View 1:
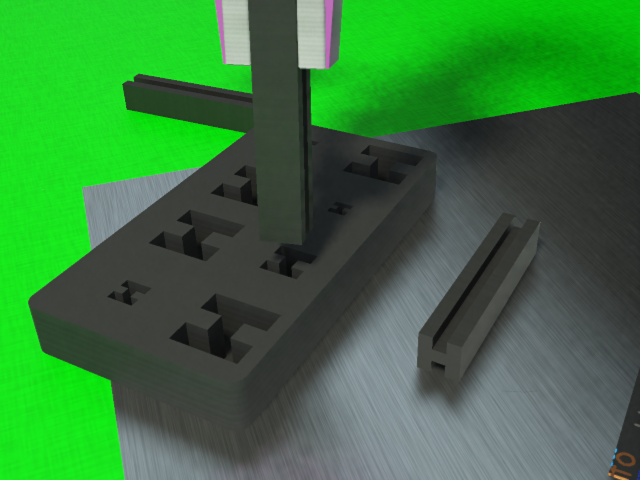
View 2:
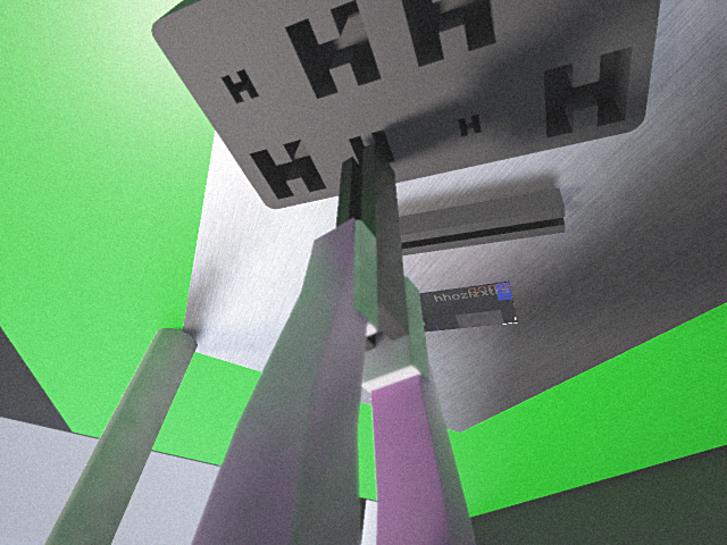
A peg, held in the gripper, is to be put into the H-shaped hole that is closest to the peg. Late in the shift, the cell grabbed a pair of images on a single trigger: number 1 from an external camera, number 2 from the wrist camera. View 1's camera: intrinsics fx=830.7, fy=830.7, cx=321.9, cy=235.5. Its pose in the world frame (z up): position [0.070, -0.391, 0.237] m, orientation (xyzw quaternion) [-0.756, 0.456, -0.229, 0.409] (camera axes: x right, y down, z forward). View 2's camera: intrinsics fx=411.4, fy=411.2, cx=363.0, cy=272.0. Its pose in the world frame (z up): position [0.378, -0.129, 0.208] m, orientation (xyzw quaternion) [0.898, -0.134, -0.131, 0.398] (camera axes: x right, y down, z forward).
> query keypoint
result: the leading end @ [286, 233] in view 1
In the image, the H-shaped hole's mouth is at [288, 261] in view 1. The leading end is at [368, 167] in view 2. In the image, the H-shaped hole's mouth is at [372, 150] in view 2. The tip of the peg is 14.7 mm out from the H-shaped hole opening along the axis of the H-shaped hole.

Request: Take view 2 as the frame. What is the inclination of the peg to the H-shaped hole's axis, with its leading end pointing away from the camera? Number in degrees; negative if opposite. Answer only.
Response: +7.5
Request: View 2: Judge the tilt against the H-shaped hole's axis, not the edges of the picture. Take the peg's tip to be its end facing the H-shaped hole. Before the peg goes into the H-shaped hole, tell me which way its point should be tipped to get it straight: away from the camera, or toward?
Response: Toward
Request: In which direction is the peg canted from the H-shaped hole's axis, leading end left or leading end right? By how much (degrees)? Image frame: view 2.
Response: left, 5.6°
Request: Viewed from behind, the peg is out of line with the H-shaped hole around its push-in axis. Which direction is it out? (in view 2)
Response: Counterclockwise
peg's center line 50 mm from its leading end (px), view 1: [283, 120]
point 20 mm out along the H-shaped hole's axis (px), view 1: [286, 223]
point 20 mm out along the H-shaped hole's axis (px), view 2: [367, 173]
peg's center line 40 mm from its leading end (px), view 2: [368, 214]
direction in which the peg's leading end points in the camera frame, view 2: [0.01, -0.68, 0.73]
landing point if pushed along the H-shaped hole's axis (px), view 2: [372, 150]
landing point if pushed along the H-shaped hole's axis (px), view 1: [288, 261]
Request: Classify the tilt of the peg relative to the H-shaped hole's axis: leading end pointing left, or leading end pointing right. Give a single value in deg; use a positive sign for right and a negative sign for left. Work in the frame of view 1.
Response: -1.4
